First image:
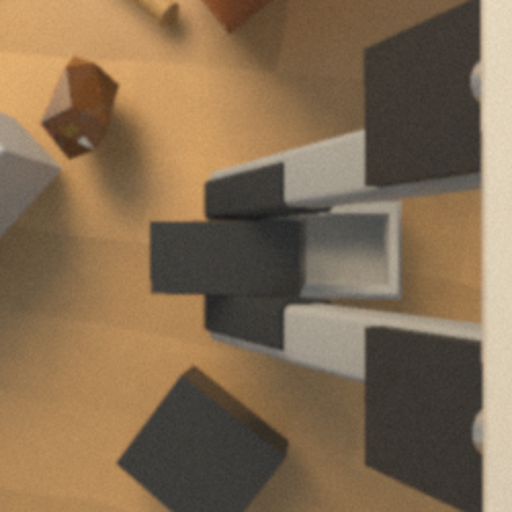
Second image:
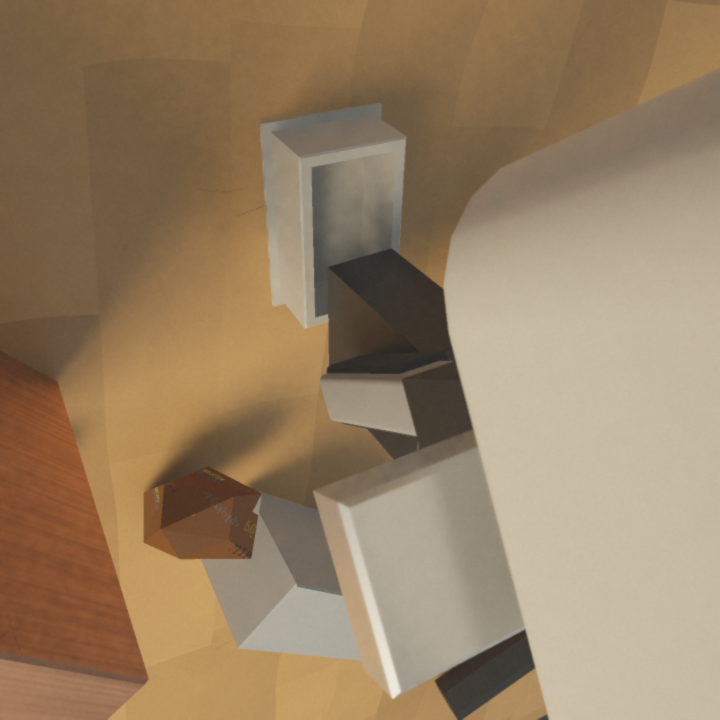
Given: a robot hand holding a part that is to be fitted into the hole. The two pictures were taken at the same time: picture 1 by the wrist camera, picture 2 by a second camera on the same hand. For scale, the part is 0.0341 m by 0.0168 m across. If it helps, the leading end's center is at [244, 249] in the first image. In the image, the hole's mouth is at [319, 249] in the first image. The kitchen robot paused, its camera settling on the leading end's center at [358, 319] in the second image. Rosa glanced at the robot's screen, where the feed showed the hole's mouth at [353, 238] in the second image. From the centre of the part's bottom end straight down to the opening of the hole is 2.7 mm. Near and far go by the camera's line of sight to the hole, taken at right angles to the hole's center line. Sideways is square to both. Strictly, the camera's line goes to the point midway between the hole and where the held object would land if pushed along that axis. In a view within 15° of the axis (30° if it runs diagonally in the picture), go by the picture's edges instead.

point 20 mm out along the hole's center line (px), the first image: [317, 248]
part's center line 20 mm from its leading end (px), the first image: [234, 253]
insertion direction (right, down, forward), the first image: [0.23, 0.02, 0.97]
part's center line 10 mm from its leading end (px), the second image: [381, 340]
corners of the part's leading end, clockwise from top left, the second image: [326, 266], [390, 247], [385, 363], [328, 385]
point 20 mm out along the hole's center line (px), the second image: [398, 281]
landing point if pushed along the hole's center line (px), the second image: [353, 313]
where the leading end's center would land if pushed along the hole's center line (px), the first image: [246, 249]

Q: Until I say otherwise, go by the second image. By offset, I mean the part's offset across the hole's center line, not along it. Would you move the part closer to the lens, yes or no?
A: Yes

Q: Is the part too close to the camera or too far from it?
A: Too far

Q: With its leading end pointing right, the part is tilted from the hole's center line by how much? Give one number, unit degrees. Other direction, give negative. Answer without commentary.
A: -3

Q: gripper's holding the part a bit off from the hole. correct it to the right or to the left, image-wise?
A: to the right

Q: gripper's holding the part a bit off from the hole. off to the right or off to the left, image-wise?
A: to the left
